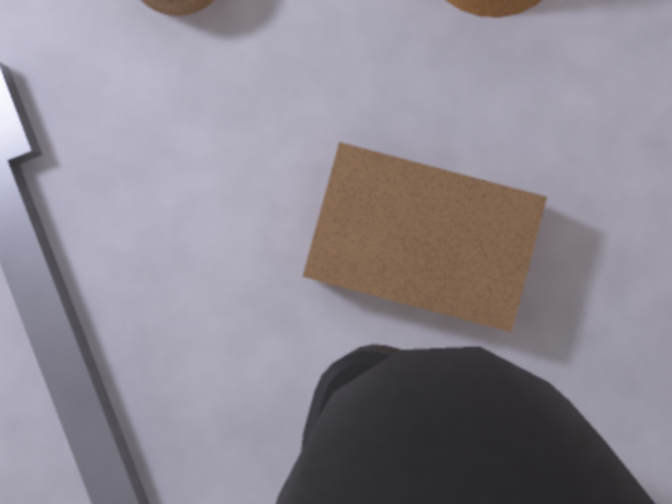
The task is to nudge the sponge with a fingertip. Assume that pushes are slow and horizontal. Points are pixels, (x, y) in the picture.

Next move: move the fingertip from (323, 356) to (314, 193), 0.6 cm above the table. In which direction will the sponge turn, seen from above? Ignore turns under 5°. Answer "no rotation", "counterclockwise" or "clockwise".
clockwise
